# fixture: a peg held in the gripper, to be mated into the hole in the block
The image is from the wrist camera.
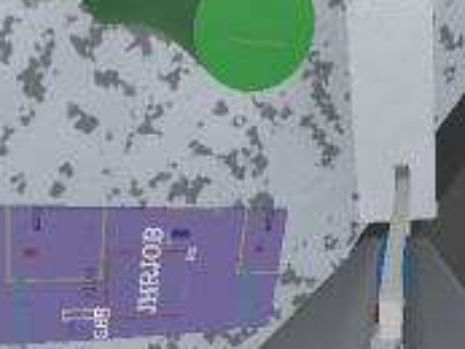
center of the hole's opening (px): [402, 177]
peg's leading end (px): [404, 191]
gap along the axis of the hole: 9.1 mm
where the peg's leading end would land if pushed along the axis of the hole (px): [402, 177]

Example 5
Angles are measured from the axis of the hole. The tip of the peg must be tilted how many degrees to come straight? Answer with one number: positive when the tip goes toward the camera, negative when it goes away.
+8°

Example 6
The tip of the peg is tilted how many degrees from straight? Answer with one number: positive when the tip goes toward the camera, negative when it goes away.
-8°

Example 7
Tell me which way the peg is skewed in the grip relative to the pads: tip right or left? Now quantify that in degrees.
0°

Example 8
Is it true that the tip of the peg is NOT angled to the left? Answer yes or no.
yes
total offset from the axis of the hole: 0.1 mm
